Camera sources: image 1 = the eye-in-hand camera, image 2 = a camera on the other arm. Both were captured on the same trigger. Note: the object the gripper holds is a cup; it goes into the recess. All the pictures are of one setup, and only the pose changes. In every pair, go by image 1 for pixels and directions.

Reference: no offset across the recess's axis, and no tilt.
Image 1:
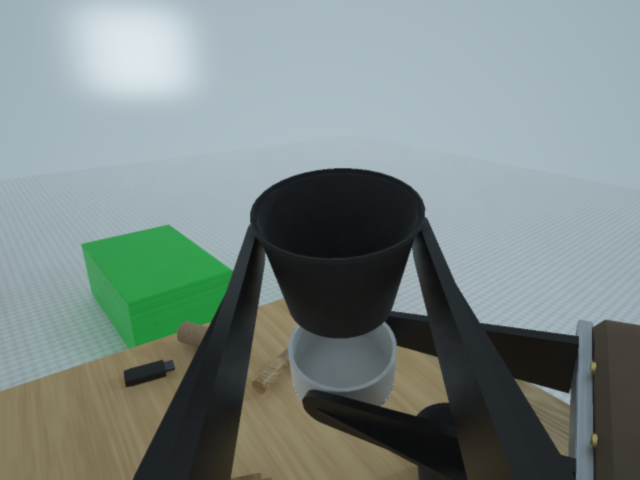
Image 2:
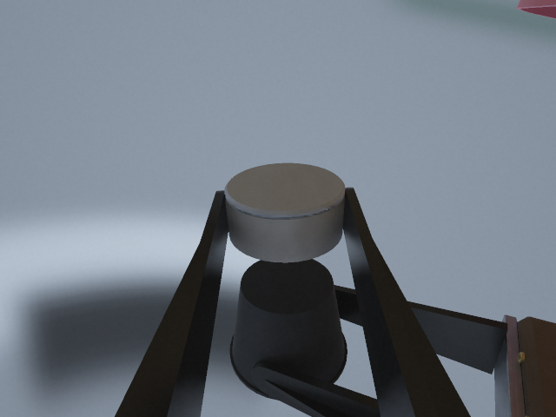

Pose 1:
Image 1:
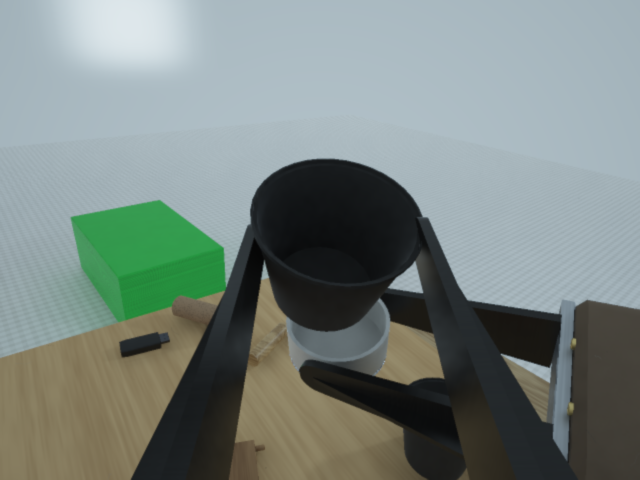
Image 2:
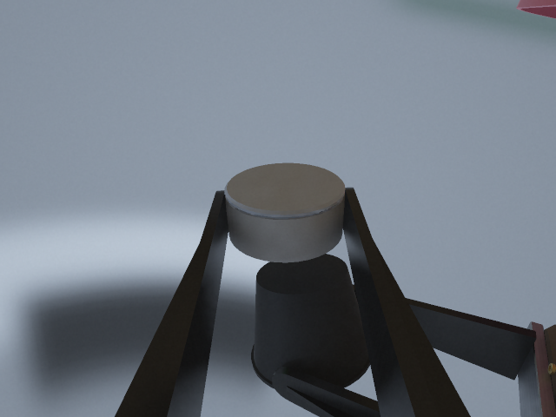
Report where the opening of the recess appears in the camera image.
(337, 318)
